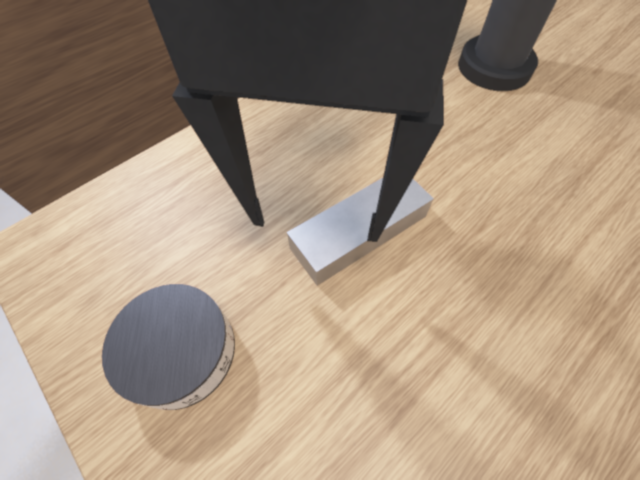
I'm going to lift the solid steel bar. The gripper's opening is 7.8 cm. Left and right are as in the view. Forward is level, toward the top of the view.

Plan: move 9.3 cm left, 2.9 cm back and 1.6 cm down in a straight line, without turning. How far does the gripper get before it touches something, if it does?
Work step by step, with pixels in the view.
Path of the gripper's tip: [315, 231] to [189, 276]
Height above the table: 5.9 cm to 4.4 cm
Nothing is in the way.
Answer: All the way
